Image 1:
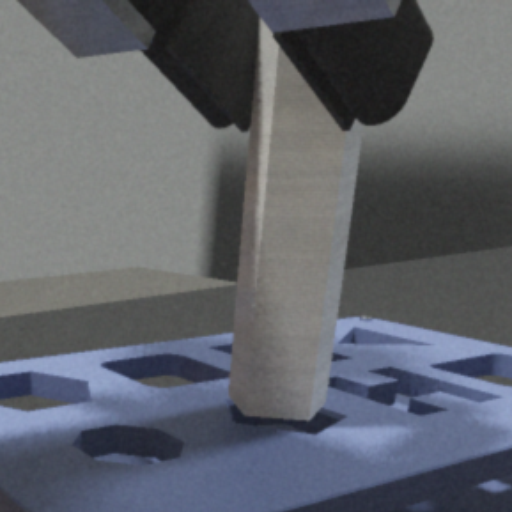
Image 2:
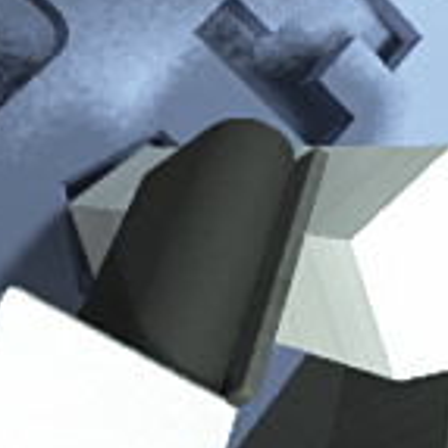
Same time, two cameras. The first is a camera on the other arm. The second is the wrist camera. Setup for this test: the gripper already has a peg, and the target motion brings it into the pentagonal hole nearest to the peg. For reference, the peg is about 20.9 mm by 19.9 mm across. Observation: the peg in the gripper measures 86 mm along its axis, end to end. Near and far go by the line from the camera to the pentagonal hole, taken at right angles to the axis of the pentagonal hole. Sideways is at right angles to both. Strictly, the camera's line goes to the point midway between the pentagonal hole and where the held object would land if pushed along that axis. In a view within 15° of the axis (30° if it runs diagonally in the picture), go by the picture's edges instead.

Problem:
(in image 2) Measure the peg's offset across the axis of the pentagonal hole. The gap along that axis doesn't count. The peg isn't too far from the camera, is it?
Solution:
No, it isn't.

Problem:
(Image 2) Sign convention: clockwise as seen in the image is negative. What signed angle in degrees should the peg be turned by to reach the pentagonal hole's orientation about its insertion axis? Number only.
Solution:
-9

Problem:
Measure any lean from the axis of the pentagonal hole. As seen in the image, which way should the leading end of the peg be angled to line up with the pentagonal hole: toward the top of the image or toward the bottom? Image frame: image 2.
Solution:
bottom

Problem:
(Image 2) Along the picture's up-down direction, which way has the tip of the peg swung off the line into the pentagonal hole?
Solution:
Upward
